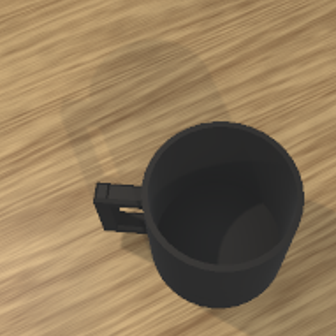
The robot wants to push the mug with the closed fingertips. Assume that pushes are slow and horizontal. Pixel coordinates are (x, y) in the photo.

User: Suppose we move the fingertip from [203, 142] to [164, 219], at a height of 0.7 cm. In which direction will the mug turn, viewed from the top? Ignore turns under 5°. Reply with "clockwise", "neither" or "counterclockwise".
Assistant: counterclockwise
